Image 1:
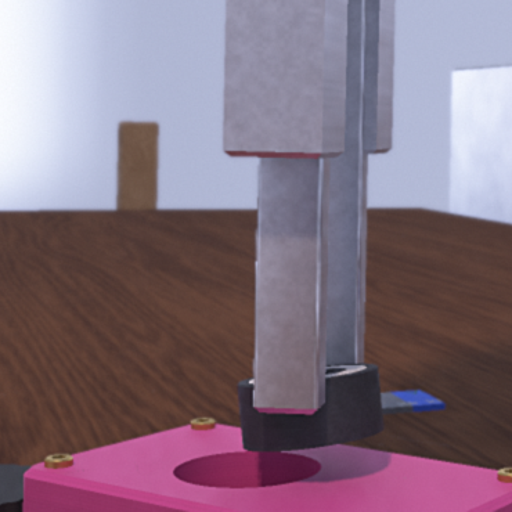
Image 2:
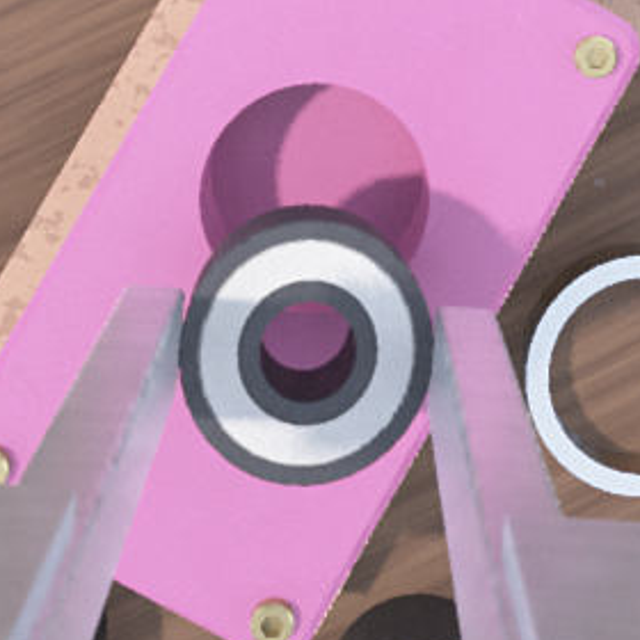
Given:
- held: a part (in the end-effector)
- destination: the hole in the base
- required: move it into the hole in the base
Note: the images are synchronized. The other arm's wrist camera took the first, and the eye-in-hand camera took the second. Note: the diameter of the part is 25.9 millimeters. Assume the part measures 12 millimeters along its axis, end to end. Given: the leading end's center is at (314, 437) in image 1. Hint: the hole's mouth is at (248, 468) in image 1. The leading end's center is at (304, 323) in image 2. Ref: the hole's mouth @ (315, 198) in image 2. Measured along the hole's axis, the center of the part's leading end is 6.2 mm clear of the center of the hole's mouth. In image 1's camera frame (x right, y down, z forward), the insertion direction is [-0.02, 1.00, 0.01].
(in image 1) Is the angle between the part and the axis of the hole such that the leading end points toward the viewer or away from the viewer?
Toward

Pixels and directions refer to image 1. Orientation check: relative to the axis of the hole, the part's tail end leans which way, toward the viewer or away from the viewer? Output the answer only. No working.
Away

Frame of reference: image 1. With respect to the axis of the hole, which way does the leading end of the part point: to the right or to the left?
Right

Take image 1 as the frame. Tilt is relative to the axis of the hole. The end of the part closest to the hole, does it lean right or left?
It leans right.

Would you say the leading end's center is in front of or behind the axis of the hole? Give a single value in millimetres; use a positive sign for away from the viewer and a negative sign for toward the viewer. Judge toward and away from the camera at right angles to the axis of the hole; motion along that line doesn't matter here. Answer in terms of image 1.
-3.1

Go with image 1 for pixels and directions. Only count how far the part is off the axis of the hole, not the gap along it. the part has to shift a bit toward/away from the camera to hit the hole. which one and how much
away, 3.1 mm
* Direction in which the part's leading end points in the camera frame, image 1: [0.11, 0.99, -0.06]
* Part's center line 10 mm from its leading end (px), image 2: (307, 347)
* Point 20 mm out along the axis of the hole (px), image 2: (309, 253)
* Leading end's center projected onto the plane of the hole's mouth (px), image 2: (306, 303)
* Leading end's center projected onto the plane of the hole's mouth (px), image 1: (313, 471)

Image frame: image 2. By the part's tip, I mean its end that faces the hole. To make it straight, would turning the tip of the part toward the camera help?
Yes

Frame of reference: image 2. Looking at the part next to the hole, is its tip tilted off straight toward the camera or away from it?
Its tip is tilted off away from the camera.
